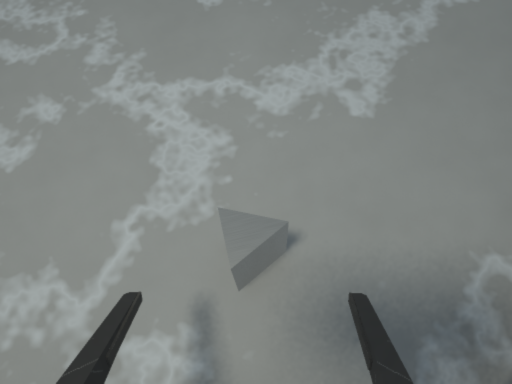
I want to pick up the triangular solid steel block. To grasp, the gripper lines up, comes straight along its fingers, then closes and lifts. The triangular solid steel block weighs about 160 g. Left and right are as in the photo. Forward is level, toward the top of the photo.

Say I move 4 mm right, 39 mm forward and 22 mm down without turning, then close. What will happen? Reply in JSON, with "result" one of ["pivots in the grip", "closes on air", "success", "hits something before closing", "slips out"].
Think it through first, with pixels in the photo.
Open fingertips: (177, 220) and (338, 219)
Their height above the table: 46 mm
Way in: clear.
Between the pads: nothing. They close 1 mm to the side of it.
Answer: {"result": "closes on air"}

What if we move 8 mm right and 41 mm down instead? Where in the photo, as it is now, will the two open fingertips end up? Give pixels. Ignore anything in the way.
(187, 315) and (350, 316)

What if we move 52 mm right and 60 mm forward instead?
(281, 151) and (456, 149)

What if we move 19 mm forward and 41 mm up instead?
(106, 197) and (366, 195)

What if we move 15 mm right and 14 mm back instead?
(179, 338) and (398, 340)

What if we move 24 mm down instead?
(160, 308) and (337, 309)

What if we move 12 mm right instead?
(175, 295) and (382, 296)
